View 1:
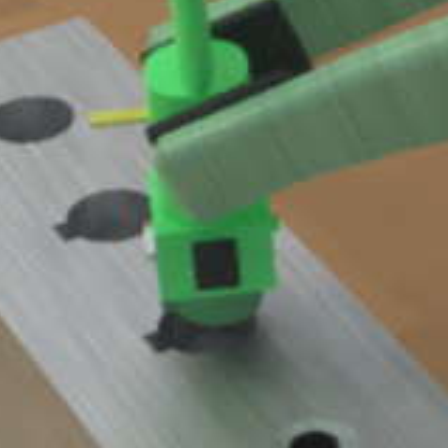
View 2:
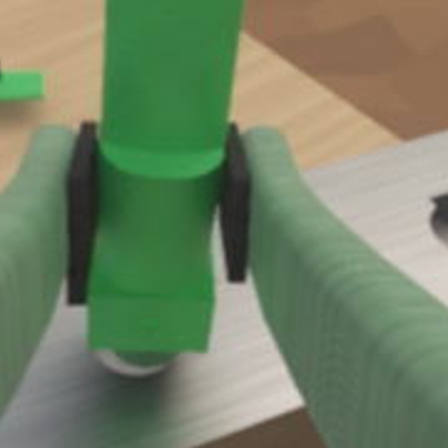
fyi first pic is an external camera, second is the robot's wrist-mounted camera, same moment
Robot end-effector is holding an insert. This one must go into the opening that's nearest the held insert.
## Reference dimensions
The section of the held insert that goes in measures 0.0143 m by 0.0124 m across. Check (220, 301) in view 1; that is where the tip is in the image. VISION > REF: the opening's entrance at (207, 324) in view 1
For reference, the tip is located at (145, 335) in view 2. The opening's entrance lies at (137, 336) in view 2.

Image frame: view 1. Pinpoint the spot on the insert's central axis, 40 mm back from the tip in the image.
(194, 56)

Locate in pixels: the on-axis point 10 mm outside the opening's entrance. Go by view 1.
(202, 267)

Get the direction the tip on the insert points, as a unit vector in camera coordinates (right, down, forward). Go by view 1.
[0.04, 0.85, 0.52]

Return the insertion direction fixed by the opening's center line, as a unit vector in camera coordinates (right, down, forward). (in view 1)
[0.02, 0.84, 0.55]

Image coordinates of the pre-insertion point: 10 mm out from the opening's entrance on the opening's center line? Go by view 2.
(138, 294)

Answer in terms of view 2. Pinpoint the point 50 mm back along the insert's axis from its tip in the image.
(170, 60)

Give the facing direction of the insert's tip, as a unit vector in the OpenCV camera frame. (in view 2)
[-0.09, 0.74, 0.66]

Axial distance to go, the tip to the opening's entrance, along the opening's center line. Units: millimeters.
3 mm

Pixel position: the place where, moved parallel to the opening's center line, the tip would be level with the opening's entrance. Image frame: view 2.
(145, 347)

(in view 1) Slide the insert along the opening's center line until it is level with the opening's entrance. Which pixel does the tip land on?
(221, 317)

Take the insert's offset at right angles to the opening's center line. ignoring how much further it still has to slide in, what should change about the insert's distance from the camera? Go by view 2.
make it farther

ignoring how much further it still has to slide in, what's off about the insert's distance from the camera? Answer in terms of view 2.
it's too close

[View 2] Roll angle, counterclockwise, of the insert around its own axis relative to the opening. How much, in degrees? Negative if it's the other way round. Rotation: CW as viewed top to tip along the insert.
-23

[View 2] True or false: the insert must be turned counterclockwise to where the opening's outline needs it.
True

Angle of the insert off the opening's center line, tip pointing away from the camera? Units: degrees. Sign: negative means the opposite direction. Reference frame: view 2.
-1

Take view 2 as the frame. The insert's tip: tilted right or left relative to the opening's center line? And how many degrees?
Left, 2°
